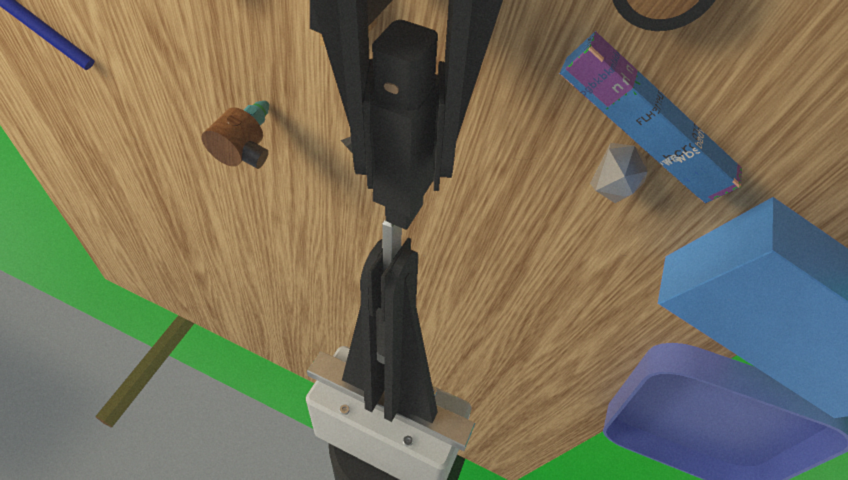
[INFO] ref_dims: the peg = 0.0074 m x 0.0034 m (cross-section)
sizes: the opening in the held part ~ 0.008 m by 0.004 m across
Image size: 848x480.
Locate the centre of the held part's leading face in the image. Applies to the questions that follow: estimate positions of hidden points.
(404, 212)
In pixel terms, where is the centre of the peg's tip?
(392, 216)
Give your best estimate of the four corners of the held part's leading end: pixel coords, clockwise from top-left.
(402, 195), (423, 204), (406, 230), (384, 221)
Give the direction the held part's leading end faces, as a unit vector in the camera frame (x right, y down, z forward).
[-0.03, 0.57, 0.82]
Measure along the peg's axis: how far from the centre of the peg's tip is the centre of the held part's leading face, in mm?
2 mm
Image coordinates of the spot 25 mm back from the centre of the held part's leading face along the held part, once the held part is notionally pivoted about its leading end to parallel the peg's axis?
(407, 147)
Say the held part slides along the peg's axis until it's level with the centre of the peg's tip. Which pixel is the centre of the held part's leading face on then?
(404, 217)
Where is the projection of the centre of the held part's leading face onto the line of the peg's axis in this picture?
(392, 211)
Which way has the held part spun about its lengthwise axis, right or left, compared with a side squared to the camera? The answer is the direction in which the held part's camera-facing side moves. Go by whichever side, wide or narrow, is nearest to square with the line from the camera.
left
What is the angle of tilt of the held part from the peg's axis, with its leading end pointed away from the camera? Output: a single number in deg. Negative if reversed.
7
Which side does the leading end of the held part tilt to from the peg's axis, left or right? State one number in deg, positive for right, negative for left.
1
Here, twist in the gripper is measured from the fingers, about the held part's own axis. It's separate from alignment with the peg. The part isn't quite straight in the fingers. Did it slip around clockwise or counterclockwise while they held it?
It slipped around clockwise, 26 degrees.
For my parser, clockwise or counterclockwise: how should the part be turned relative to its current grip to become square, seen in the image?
counterclockwise
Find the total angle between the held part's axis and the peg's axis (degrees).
8
